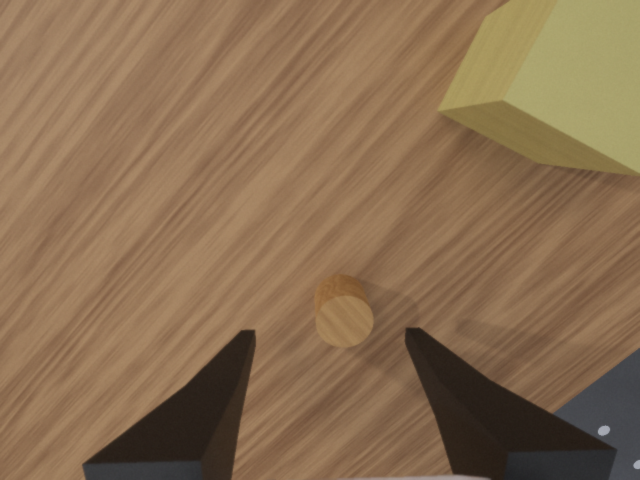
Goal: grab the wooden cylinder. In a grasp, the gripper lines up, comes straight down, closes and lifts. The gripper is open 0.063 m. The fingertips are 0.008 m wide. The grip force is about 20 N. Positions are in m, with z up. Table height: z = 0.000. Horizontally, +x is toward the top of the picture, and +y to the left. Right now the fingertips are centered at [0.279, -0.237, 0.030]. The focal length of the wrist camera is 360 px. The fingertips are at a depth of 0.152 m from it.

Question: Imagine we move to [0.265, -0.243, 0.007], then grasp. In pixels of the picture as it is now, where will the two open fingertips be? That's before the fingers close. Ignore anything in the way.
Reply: [274, 336] and [401, 334]

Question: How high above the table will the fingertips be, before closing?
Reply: 0.007 m

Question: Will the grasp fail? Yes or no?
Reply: Yes
